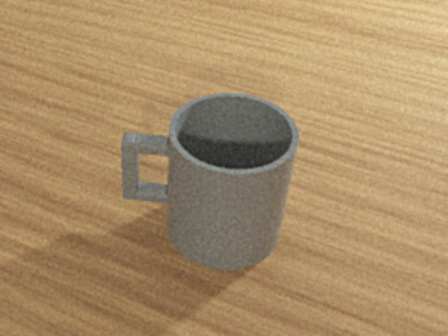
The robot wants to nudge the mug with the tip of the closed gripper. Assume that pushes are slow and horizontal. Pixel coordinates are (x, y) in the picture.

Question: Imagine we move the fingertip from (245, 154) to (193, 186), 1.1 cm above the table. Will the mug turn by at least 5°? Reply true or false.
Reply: true

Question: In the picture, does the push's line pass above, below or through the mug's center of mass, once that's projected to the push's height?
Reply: Above it

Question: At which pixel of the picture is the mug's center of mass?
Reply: (216, 186)
